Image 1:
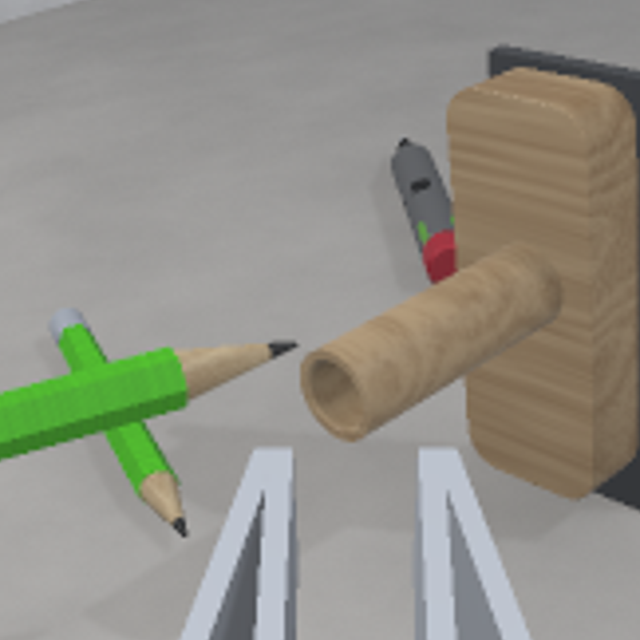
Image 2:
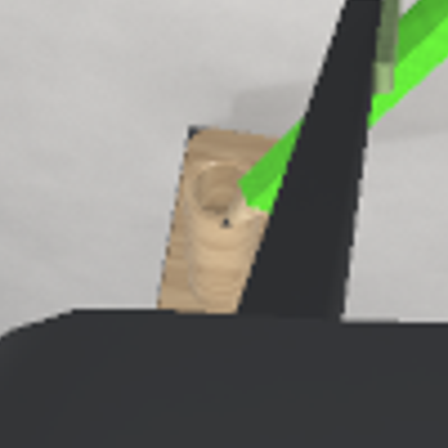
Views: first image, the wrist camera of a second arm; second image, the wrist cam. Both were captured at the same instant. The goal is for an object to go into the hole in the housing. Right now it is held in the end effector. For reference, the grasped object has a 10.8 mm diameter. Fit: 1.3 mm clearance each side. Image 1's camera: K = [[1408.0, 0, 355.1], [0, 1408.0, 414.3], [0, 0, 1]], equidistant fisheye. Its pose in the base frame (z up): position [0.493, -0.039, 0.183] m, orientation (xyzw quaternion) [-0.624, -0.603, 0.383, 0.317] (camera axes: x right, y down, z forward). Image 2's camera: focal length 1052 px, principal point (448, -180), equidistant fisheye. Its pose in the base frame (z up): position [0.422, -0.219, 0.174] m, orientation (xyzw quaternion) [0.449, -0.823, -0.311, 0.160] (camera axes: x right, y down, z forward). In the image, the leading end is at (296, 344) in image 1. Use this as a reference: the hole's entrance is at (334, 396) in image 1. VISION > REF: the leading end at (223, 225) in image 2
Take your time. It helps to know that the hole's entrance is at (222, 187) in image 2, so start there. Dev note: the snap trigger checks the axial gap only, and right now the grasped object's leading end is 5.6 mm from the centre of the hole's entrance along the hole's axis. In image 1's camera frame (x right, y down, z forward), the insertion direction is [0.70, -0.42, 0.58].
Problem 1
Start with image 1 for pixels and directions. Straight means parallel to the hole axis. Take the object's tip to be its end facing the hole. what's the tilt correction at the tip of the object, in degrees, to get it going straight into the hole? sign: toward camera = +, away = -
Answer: -17°

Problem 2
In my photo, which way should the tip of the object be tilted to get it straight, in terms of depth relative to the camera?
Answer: Away from the camera

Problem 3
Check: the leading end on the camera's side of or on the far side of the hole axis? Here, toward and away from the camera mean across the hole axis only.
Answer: camera's side

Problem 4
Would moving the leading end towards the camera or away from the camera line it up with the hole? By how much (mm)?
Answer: away, 5.8 mm

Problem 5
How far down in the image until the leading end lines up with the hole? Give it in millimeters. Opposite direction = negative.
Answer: 11.3

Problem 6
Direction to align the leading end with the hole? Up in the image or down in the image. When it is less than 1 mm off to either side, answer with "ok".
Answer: down

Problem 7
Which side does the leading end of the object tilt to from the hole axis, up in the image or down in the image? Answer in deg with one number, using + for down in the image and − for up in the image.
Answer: 13
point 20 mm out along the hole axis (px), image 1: (251, 444)
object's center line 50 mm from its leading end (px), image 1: (17, 422)
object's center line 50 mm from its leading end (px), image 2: (324, 131)
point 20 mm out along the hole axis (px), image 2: (224, 143)
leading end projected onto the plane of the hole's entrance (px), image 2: (223, 236)
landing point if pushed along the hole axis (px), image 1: (319, 331)
